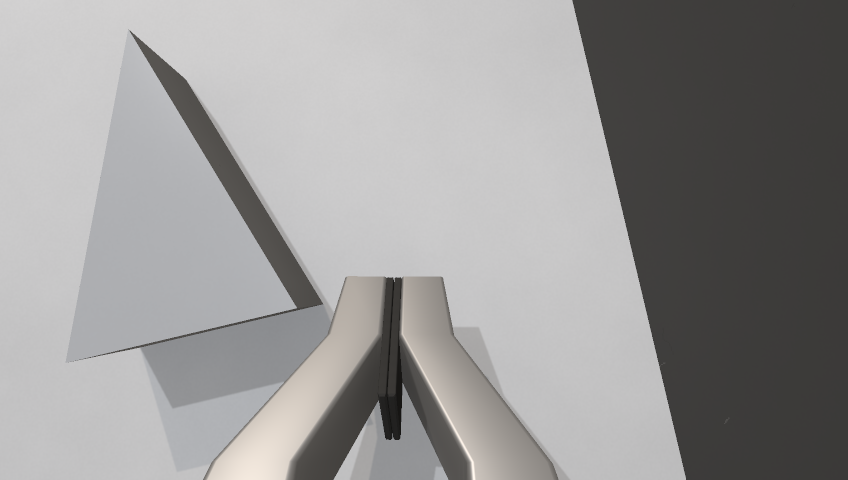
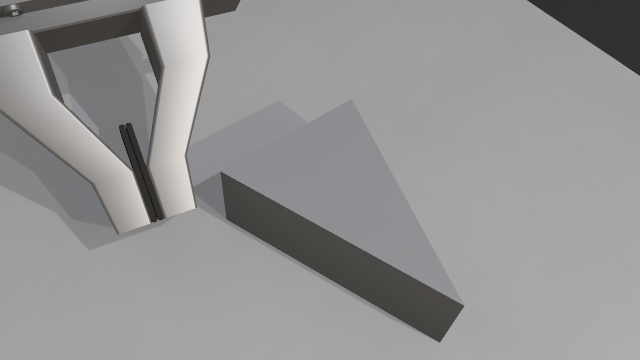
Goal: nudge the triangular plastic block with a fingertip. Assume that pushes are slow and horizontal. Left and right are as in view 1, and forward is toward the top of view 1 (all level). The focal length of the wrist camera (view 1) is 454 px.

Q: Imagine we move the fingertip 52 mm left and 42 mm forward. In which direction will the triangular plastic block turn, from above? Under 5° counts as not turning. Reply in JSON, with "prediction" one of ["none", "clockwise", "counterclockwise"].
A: {"prediction": "counterclockwise"}
